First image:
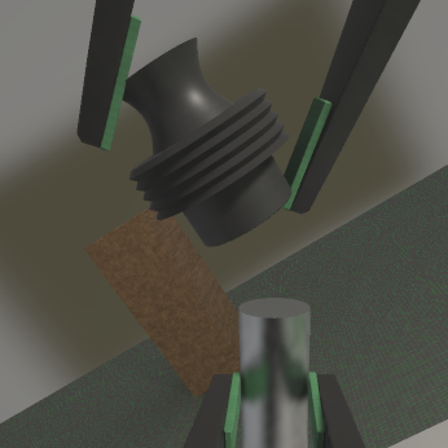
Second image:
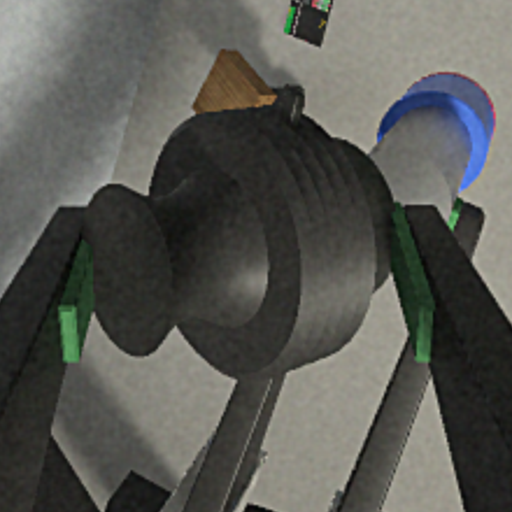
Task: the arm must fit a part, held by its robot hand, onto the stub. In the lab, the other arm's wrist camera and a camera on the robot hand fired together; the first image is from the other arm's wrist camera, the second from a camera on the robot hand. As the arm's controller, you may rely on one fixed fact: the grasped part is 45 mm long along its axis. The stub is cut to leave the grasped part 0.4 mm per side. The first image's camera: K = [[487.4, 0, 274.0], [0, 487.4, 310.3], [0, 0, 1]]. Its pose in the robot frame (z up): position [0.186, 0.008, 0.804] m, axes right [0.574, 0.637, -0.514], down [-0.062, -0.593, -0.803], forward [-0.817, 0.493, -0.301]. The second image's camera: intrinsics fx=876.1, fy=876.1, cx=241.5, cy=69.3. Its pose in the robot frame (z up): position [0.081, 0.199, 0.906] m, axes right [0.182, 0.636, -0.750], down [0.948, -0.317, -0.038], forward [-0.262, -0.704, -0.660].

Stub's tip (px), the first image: (274, 307)
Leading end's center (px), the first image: (247, 217)
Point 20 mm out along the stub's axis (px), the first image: (274, 242)
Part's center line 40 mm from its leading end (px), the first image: (166, 86)
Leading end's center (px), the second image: (336, 217)
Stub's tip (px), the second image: (397, 200)
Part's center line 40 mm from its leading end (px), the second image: (153, 262)
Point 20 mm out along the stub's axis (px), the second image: (381, 227)
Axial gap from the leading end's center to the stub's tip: 27.0 mm
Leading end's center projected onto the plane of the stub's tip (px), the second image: (364, 183)
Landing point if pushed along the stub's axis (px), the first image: (249, 306)
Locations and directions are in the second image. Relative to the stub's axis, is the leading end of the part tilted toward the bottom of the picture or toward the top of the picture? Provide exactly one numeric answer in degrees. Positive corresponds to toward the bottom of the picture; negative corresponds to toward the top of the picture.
+1
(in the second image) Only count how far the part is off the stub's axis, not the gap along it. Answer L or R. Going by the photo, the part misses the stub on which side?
L
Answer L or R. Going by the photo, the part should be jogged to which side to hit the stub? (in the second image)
R
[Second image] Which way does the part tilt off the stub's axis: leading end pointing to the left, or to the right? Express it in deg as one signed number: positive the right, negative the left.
+32
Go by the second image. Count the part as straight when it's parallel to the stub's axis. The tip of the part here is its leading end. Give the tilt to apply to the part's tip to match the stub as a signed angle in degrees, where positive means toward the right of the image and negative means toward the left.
-32°
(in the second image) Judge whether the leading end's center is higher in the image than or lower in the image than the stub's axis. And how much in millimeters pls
Higher, 3.1 mm
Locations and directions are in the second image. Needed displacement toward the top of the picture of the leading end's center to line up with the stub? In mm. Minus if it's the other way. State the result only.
-3.1
